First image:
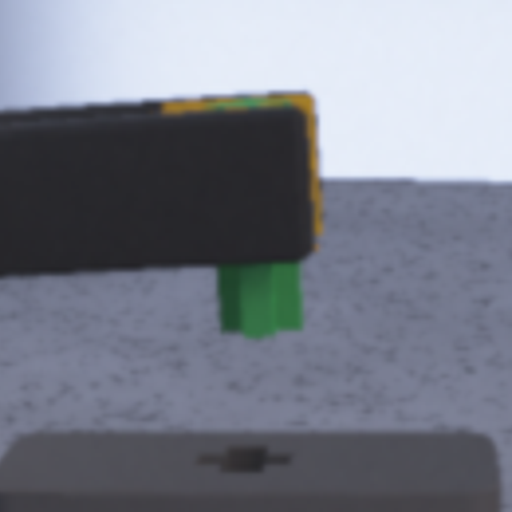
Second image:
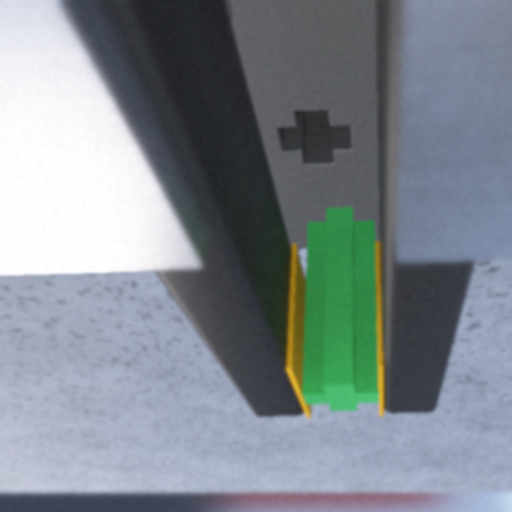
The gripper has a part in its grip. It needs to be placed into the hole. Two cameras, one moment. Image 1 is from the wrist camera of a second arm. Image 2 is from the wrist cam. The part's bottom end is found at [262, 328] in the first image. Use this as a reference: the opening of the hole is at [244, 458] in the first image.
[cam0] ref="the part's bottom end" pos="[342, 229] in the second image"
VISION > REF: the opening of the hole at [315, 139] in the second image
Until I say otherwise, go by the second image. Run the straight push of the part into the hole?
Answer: No. Swing the part's rear end 2° away from the camera, pivoting on its tip. Move the part 4.6 mm left and 2.0 mm towards the camera. Then slide it straight in.

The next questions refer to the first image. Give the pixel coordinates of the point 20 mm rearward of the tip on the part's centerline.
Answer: [252, 180]

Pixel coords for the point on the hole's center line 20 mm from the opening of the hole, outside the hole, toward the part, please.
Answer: [240, 312]

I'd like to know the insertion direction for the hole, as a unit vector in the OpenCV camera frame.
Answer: [0.03, 0.95, 0.30]

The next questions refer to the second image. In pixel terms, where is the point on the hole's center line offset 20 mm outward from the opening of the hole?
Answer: [313, 237]

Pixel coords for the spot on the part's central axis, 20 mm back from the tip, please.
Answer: [341, 336]

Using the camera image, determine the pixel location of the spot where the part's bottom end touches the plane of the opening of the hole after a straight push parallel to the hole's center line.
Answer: [342, 149]

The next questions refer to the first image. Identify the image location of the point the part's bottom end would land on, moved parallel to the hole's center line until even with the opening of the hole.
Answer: [265, 449]

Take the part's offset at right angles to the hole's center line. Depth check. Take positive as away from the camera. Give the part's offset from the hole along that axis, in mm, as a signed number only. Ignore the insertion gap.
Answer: +4.1

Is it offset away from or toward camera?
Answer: Away
